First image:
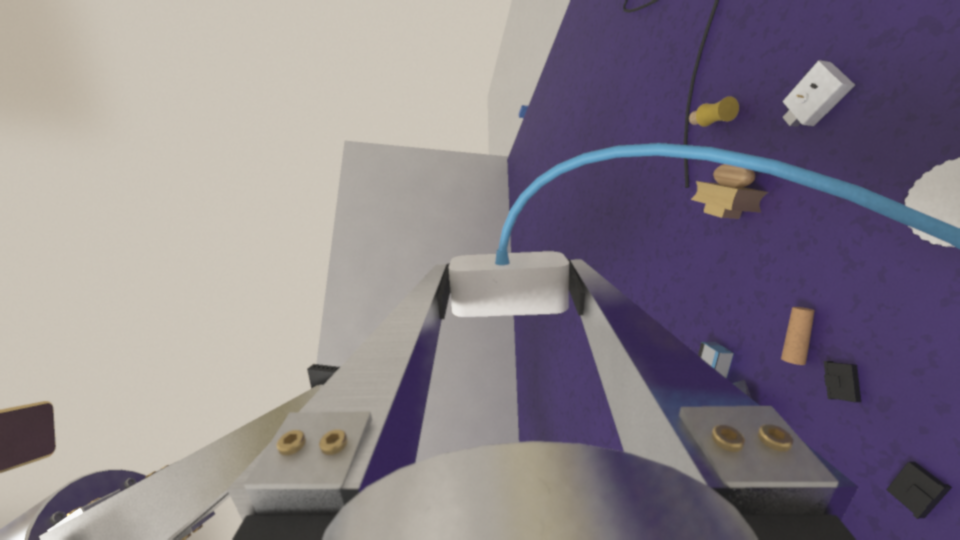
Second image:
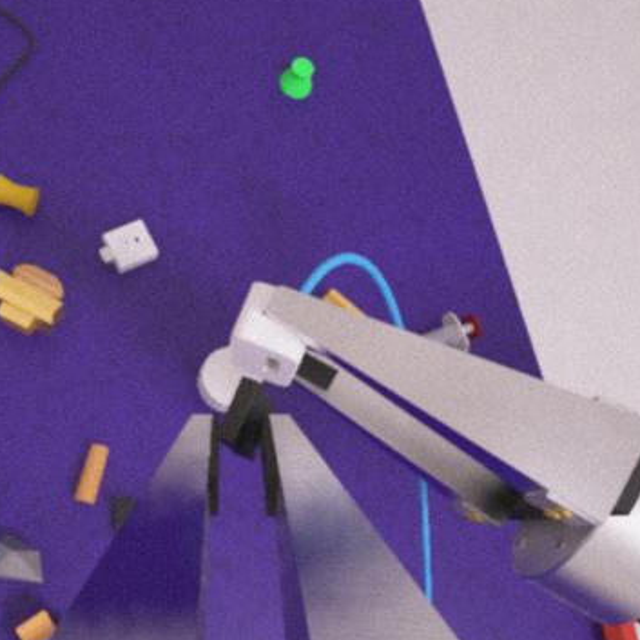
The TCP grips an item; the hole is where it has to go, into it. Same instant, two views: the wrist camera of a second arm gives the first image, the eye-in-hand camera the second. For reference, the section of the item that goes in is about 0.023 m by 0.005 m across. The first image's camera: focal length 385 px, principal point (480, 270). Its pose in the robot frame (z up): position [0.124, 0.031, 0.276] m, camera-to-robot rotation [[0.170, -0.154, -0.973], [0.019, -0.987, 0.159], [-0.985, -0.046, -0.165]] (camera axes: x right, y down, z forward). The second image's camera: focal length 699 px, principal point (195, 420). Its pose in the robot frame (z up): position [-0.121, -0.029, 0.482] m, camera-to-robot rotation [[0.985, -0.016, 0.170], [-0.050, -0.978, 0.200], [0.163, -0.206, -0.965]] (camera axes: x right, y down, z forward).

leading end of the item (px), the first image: (330, 368)
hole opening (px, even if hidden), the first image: (504, 308)
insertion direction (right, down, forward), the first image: [-0.05, -0.96, -0.29]
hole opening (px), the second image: (271, 366)
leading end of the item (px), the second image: (260, 391)
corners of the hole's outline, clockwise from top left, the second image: (266, 356), (280, 362), (276, 375), (263, 370)
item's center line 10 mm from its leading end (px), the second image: (244, 427)
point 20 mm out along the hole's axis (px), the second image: (251, 414)
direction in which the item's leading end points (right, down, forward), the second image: [0.40, -0.91, 0.11]
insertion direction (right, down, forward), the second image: [0.39, -0.91, 0.11]
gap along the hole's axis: 26.5 mm
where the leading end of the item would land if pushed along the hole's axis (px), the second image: (298, 298)
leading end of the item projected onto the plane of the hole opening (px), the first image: (320, 317)
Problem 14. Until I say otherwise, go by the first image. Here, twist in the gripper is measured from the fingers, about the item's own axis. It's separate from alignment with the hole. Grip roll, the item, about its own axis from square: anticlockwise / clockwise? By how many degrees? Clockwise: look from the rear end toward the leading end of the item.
14 degrees anticlockwise
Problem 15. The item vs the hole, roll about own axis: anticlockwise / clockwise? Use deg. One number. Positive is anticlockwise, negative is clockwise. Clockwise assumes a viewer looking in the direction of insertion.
+15
